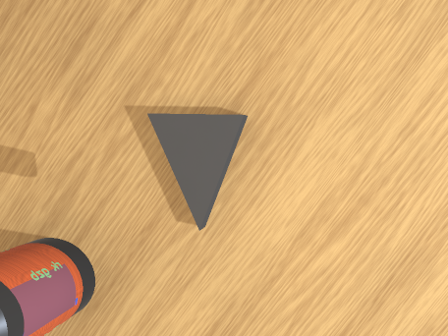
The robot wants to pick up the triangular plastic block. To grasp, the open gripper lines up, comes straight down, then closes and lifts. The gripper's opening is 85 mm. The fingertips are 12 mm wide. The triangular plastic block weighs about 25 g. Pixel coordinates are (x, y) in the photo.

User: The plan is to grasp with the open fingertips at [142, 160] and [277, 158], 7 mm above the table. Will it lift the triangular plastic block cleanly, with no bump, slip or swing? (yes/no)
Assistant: yes
